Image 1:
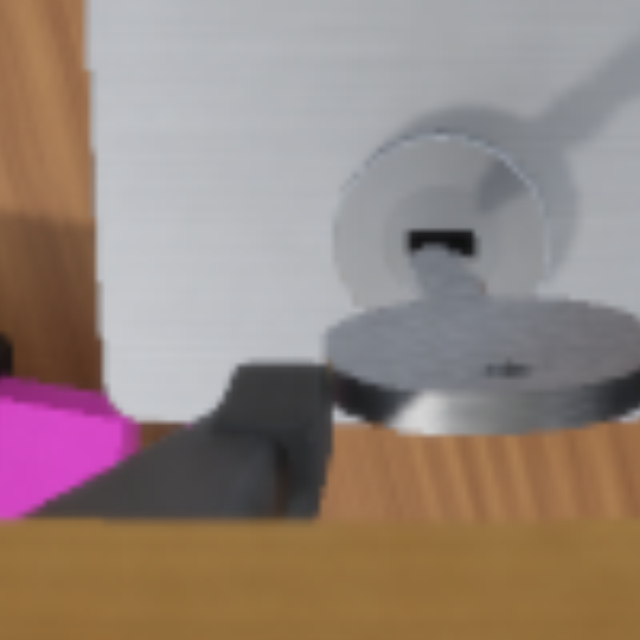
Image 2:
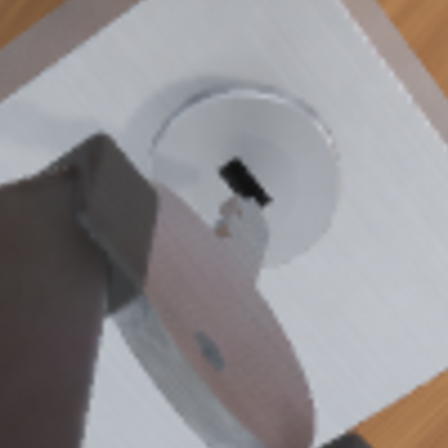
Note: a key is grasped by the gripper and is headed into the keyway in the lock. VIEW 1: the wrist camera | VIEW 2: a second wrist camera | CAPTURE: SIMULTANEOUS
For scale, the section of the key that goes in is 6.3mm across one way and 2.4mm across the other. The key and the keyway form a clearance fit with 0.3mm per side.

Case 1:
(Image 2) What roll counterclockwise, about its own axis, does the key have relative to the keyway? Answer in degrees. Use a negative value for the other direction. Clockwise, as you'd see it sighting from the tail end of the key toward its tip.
0
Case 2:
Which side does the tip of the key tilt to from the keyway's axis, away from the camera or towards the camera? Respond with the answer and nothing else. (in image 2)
Away
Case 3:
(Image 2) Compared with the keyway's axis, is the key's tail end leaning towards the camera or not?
Yes
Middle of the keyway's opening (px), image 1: (441, 243)
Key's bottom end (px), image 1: (434, 257)
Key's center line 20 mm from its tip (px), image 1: (464, 311)
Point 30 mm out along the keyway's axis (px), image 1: (434, 327)
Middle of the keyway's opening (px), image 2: (244, 185)
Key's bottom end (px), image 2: (247, 208)
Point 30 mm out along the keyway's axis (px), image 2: (242, 309)
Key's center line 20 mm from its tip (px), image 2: (226, 267)
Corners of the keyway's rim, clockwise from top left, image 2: (215, 170), (237, 155), (273, 200), (251, 215)
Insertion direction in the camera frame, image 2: [-0.01, -0.26, 0.97]
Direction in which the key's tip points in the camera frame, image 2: [0.08, -0.14, 0.99]
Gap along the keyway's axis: 5 mm
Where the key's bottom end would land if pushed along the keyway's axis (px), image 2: (247, 189)
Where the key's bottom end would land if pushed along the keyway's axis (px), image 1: (436, 244)
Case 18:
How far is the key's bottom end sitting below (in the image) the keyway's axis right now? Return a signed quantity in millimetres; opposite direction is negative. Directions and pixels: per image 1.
0
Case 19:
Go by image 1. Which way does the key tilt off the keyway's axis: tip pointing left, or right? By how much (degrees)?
9° left
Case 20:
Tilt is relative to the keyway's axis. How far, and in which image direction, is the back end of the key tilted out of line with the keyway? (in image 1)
9° to the right
